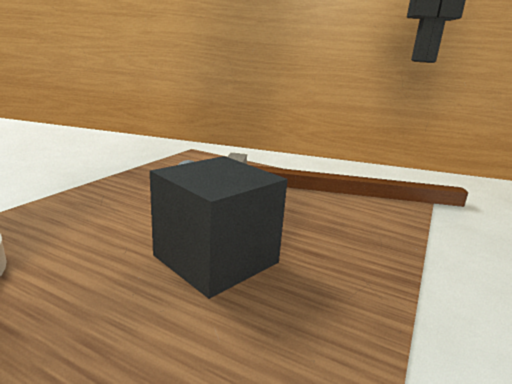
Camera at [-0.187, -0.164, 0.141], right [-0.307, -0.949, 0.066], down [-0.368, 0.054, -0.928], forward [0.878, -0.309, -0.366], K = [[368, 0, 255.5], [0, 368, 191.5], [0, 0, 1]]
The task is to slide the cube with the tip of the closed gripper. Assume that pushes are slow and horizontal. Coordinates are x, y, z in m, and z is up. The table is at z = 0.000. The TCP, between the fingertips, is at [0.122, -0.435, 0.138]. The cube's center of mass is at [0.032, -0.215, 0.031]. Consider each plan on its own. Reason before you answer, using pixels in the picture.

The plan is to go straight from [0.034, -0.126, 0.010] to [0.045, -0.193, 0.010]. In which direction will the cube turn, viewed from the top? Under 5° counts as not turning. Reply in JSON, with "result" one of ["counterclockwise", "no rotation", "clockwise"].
Center of mass: [217, 218]
Path: [76, 258] to [182, 239]
Looking along the push, its line passes 0.017 m left of the center of mass.
Pushing on the left turns it clockwise.
Answer: {"result": "clockwise"}

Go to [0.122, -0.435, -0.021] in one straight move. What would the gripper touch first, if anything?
Path of the gripper's tip: [423, 62] to [390, 211]
Height above the table: 0.138 m to -0.021 m
After 0.123 m, a finger hits the hammer at [389, 179].
Answer: The hammer

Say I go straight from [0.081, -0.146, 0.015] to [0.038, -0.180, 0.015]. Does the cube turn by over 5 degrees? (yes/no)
Center of mass: [217, 218]
Path: [111, 217] to [164, 240]
Looking along the push, its line passes 0.023 m right of the center of mass.
Pushing on the right turns it counterclockwise.
Answer: yes
